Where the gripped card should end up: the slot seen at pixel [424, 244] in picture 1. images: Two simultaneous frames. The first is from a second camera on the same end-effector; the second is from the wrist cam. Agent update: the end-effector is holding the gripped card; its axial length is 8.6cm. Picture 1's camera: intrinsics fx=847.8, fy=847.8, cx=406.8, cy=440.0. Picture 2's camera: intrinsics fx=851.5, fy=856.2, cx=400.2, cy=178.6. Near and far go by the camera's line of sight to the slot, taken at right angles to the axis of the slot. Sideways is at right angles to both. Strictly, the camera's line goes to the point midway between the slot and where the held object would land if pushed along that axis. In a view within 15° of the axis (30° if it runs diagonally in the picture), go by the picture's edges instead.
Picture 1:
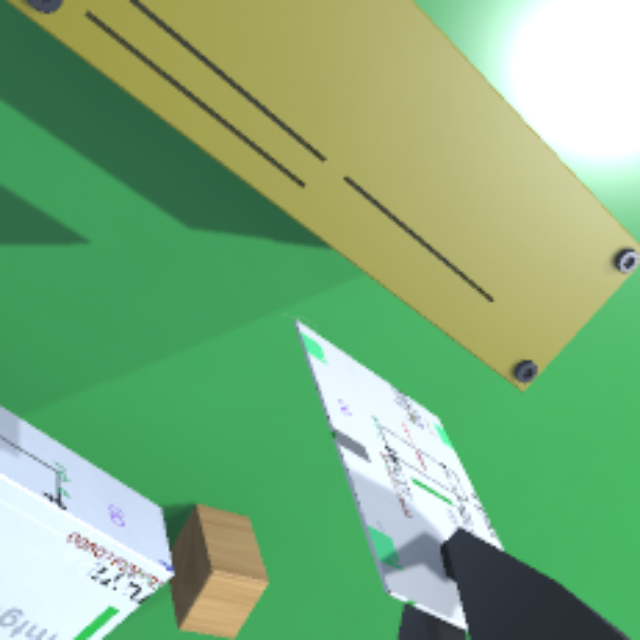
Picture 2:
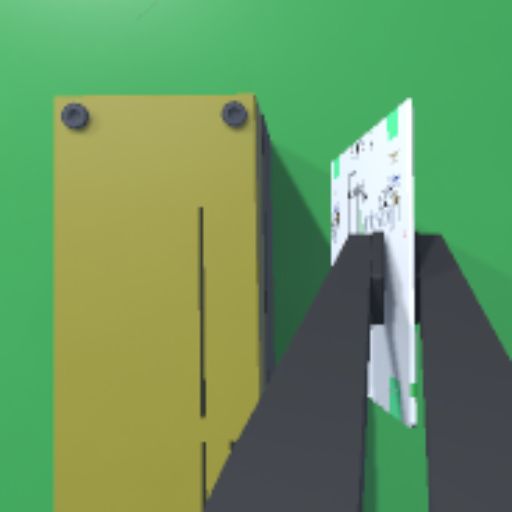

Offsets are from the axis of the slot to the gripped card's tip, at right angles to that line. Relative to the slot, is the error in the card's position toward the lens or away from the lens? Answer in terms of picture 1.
Away from the lens
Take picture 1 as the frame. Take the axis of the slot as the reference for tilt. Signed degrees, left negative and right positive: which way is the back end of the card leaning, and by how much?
-6.2°
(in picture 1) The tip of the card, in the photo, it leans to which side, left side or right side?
right
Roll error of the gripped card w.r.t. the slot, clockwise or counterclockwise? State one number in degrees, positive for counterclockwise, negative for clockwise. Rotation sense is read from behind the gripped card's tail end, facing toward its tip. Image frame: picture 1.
-1.4
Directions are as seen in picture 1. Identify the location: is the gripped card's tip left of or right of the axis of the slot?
left
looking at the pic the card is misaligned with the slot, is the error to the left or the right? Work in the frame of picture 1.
to the left
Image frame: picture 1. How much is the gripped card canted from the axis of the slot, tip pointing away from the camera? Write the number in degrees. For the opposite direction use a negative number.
-3.3
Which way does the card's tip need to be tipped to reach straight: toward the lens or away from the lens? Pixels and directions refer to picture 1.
Away from the lens, by 3.3°.
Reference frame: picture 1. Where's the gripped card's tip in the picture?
[371, 373]
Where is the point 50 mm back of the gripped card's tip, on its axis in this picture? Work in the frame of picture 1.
[427, 505]
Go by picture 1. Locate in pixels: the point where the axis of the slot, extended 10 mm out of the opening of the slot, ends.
[439, 259]
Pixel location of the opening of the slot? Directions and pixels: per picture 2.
[202, 311]
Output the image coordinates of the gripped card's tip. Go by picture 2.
[332, 266]
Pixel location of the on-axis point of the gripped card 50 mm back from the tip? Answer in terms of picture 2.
[369, 263]
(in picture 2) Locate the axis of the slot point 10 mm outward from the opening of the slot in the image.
[197, 314]
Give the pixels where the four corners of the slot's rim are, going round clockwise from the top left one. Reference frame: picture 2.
[198, 211], [203, 211], [205, 413], [200, 413]
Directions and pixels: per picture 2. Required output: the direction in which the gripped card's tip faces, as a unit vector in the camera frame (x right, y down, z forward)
[-0.23, 0.11, 0.97]
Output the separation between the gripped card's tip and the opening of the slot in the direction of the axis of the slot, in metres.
0.003 m
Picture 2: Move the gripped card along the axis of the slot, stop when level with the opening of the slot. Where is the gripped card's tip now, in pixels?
[331, 265]
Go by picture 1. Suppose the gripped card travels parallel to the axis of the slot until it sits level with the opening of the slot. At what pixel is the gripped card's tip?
[367, 367]
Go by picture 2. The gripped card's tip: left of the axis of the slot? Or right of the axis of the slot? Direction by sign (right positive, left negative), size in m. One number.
0.034
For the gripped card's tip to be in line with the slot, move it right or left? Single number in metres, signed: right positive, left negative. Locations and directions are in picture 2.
-0.034
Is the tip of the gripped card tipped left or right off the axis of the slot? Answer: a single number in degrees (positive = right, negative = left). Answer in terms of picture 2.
-6.7
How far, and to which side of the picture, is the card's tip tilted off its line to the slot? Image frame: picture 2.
6.7° to the left
